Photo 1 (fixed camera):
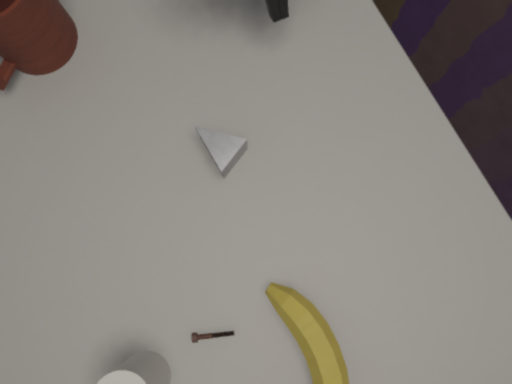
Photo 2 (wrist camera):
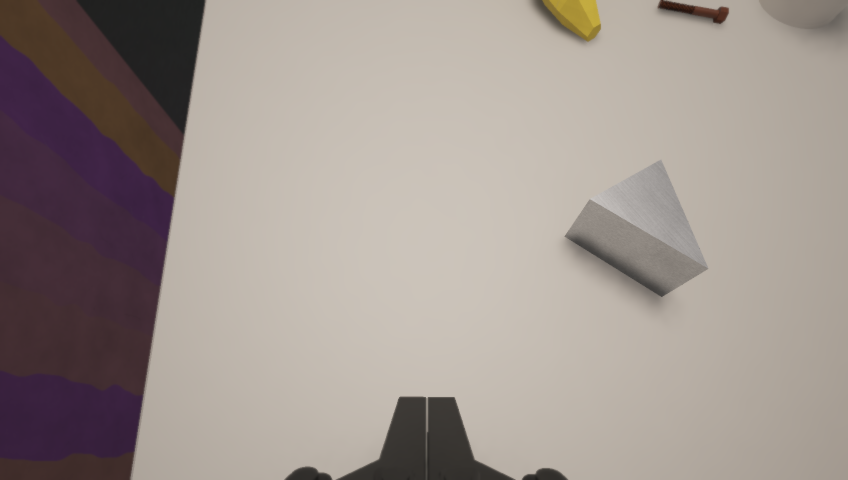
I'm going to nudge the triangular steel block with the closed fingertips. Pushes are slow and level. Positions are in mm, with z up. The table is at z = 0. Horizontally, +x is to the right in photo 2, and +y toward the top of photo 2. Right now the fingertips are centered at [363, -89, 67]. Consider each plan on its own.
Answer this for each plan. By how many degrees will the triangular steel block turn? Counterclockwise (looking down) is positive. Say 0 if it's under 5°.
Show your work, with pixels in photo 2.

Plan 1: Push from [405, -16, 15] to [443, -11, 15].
Center of mass: [632, 226]
Path: [523, 243] to [608, 232]
The line of the push goes through the center of mass.
The fingertip meets that side 45° from head-on, so it slides along it, and the force ends up left of the center of mass.
That turns it clockwise.
Answer: -22

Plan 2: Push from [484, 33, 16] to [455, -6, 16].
Center of mass: [632, 226]
Path: [679, 147] to [634, 220]
The line of the push goes through the center of mass.
The fingertip meets that side 46° from head-on, so it slides along it, and the force ends up right of the center of mass.
That turns it counterclockwise.
Answer: 26

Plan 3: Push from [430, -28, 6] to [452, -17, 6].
Center of mass: [632, 226]
Path: [578, 274] to [623, 253]
Looking along the push, its line passes 7 mm right of the center of mass.
Pushing on the right turns it counterclockwise.
Answer: 28

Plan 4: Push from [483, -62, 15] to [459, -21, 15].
Center of mass: [632, 226]
Path: [735, 349] to [650, 252]
The line of the push goes through the center of mass.
That leaves almost no lever to turn it.
Answer: 0
